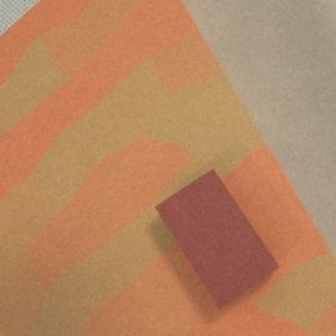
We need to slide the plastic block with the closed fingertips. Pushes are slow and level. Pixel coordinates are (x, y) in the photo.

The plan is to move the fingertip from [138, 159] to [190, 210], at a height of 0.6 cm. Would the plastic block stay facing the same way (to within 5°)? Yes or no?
Yes
